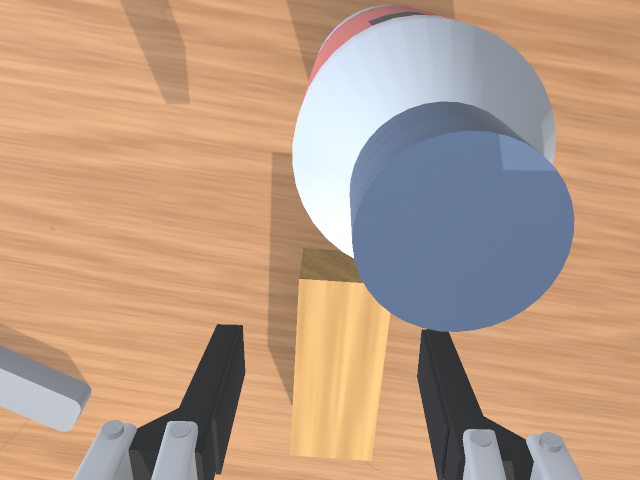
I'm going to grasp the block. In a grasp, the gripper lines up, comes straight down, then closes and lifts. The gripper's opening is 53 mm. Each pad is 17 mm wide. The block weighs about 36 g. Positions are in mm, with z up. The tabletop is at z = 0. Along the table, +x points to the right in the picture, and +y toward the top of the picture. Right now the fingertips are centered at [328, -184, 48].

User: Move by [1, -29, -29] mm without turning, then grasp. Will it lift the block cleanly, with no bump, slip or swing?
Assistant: Yes
